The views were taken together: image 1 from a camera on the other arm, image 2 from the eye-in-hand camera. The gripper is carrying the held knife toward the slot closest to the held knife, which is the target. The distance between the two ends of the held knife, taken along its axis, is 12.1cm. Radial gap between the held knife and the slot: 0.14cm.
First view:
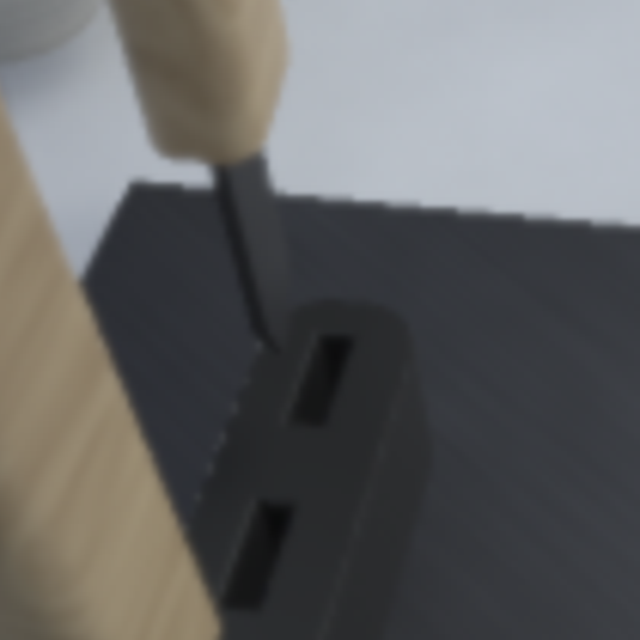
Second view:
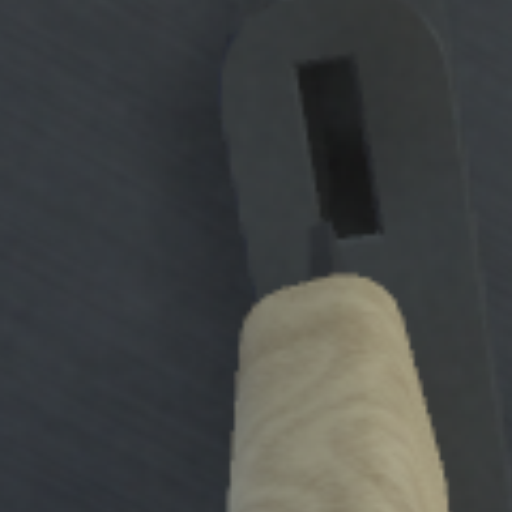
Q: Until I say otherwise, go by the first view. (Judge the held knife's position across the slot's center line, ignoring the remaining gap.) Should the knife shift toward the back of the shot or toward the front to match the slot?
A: Toward the back
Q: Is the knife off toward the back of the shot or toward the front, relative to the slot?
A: Toward the front
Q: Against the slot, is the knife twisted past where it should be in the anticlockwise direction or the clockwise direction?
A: anticlockwise
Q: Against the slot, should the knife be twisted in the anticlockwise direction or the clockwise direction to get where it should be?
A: clockwise
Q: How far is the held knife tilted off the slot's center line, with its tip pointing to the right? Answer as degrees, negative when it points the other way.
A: -1.3
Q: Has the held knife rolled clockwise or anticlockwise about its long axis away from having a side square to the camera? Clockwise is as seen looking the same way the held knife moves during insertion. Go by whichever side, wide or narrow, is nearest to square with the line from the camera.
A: clockwise
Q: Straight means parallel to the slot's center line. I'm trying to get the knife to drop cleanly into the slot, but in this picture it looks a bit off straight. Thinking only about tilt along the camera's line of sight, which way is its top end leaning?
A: Toward the camera
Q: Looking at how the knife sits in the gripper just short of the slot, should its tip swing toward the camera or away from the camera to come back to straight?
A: Its tip should swing 1.8° toward the camera.
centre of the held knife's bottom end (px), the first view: (282, 339)
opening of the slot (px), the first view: (320, 376)
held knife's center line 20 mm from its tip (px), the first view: (251, 215)
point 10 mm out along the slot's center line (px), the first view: (306, 321)
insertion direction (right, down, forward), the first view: [0.01, 0.66, 0.75]
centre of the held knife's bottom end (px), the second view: (339, 266)
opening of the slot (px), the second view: (337, 153)
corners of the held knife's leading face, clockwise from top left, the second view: (326, 242), (337, 239), (351, 290), (341, 293)
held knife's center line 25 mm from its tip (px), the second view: (342, 363)
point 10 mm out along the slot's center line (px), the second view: (334, 181)
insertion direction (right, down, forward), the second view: [0.00, -0.49, 0.87]
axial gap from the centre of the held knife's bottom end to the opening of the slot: 13.4 mm
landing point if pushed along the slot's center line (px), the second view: (343, 224)
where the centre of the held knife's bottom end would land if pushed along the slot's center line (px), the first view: (303, 413)
